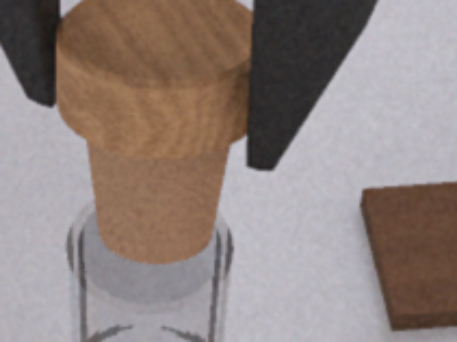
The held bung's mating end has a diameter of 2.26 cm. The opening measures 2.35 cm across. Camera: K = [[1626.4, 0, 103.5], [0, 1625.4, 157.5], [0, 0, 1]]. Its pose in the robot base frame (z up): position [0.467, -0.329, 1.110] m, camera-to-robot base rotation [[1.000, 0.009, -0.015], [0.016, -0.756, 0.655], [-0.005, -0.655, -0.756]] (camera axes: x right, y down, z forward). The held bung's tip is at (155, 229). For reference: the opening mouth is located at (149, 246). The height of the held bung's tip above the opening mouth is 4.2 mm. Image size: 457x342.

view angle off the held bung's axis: 54°
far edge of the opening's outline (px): (151, 190)
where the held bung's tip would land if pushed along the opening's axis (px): (154, 245)

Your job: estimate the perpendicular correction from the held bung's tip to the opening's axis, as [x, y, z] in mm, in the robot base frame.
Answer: [-0.8, -0.1, 0.0]

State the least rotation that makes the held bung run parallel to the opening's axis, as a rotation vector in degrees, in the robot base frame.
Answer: [15, -1, 0]
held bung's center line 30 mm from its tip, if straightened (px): (159, 102)

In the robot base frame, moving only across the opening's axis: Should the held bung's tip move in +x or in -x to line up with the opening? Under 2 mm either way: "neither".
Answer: neither

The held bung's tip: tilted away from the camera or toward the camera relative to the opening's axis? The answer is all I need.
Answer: toward

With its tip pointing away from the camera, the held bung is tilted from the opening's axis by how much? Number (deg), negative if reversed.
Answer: -15
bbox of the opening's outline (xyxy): [78, 190, 221, 304]
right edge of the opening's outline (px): (221, 248)
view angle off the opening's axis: 38°
